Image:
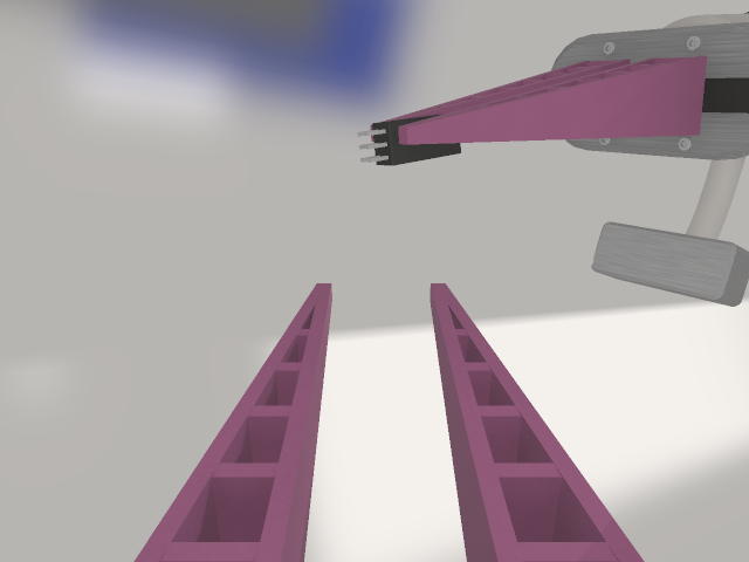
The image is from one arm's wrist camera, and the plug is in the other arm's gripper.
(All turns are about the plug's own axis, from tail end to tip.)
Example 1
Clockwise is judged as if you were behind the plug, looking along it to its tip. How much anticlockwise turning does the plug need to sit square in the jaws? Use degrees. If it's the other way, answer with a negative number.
4
